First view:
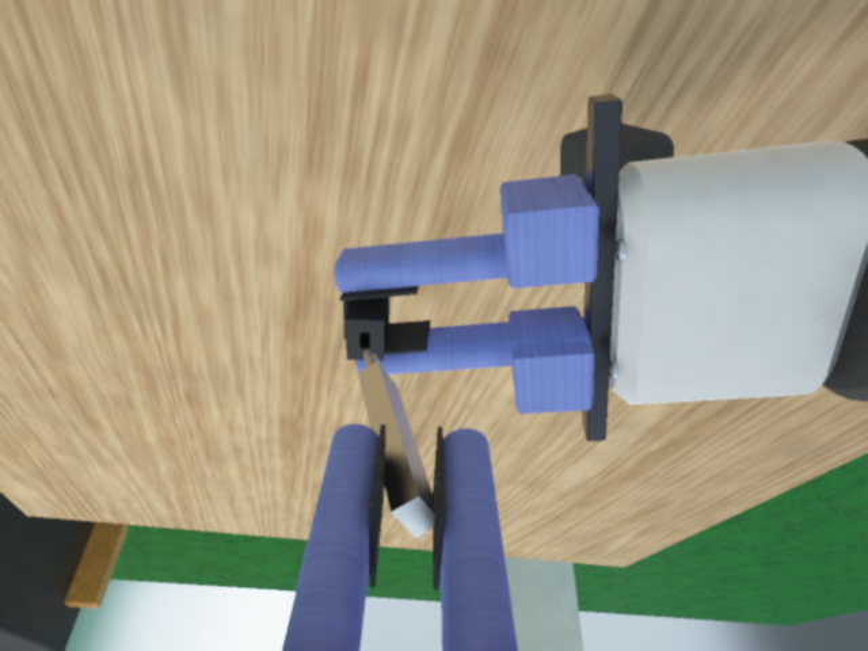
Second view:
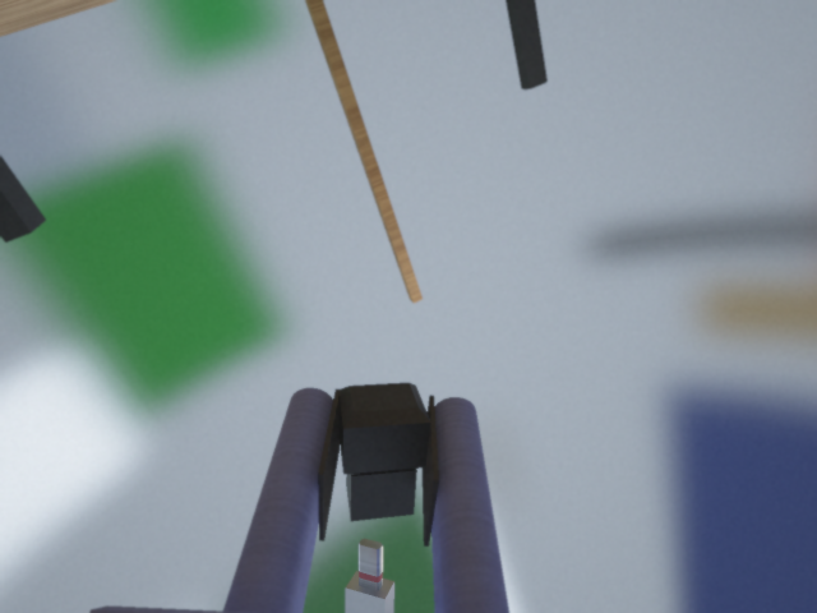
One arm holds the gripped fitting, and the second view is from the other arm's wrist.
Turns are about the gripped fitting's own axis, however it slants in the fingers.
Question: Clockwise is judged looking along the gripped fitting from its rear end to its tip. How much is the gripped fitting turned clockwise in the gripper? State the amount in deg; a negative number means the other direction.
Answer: -31

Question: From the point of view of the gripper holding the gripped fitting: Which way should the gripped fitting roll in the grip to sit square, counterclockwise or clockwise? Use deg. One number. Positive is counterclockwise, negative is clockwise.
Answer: -31
